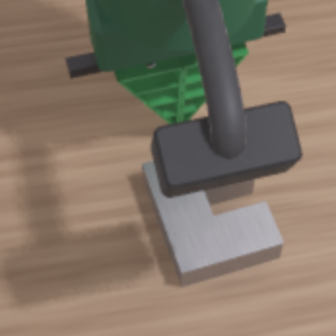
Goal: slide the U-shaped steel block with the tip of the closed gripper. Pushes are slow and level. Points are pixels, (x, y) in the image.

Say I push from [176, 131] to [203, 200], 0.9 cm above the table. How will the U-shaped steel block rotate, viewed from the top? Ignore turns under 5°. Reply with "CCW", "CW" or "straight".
straight
